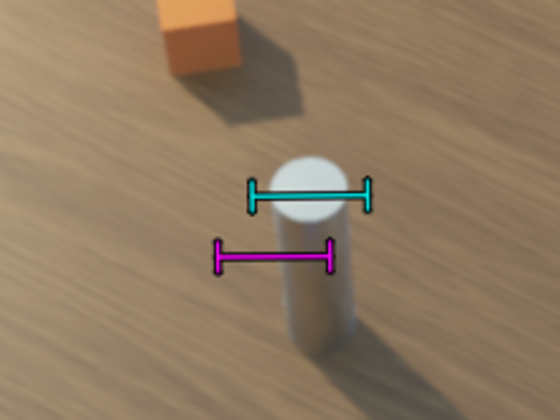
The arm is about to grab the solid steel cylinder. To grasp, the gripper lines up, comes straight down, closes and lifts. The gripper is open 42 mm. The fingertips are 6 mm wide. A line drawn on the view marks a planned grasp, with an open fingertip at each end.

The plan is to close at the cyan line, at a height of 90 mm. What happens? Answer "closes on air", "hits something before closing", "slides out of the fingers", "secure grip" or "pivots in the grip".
secure grip
